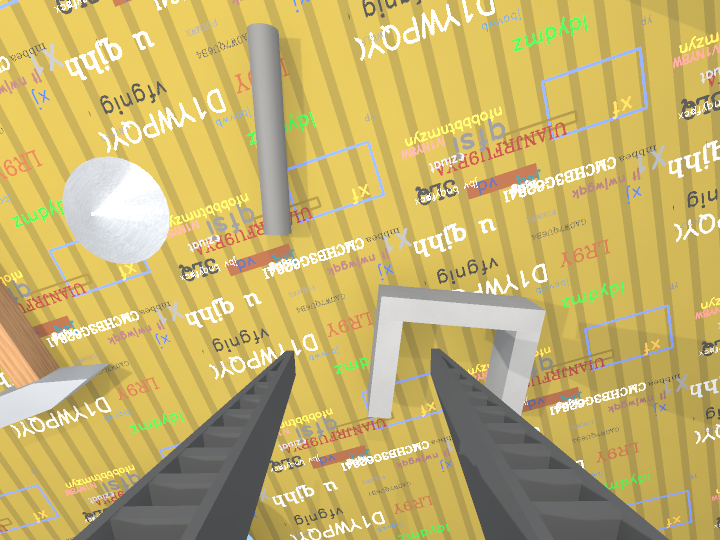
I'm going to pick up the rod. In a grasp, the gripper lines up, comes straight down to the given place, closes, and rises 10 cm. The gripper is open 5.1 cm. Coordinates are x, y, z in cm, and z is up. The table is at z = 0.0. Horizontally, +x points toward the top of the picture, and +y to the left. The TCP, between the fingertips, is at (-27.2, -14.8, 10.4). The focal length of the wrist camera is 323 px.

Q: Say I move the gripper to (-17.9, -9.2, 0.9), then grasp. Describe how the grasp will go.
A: It's held firmly, and lifts cleanly.
